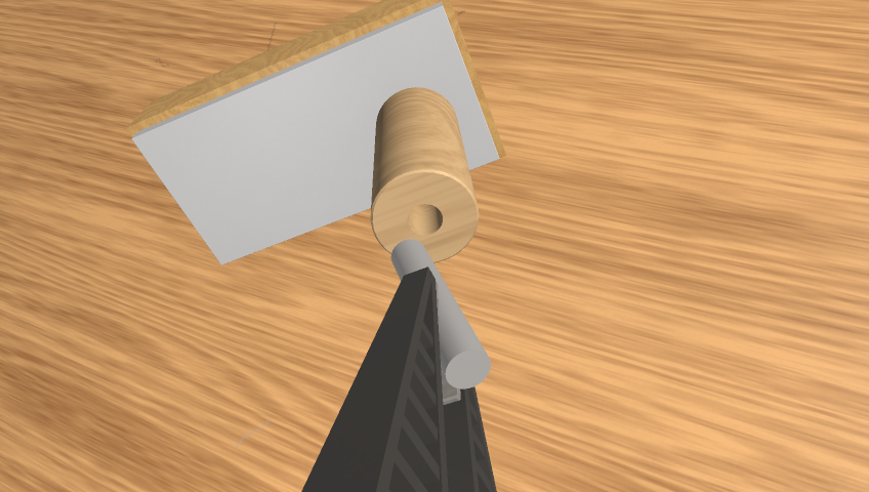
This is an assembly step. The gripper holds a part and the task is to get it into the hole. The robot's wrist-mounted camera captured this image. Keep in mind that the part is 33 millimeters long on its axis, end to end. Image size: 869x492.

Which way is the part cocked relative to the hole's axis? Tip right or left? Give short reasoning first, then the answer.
Tip at x=408, y=255
30 mm back along its center line: x=461, y=356
If it were straight, that would be at x=413, y=376
The difference has a component of 49.3 px right
At about 7.41 px/mm, that's 49.3 / 7.41 = 6.7 mm
Its tail end leans asin(6.7 / 30) = 13° that way, so its tip points left
=> left
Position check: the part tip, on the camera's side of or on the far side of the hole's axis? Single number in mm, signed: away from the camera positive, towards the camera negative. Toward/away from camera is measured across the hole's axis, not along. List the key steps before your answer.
Tip at x=408, y=255, hole at x=425, y=219
Gap along the axis ≈ 10.3 mm
Pushed straight in, it lands at x=407, y=225
Its miss has a component of 4.7 px away from the camera
Scale that way ≈ 4.58 px/mm
Offset = 4.7 / 4.58 = 1.0 mm
=> 1.0
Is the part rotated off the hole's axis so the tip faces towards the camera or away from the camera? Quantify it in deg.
4° away
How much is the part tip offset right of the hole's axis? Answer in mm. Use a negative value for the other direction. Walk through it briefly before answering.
Tip at x=408, y=255, hole at x=425, y=219
Gap along the axis ≈ 10.3 mm
Pushed straight in, it lands at x=407, y=225
Its miss has a component of 18.0 px left
Scale that way ≈ 5.3 px/mm
Offset = 18.0 / 5.3 = 3.4 mm
=> -3.4
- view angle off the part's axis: 31°
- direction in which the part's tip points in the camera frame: [-0.27, -0.44, 0.85]
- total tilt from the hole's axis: 14°
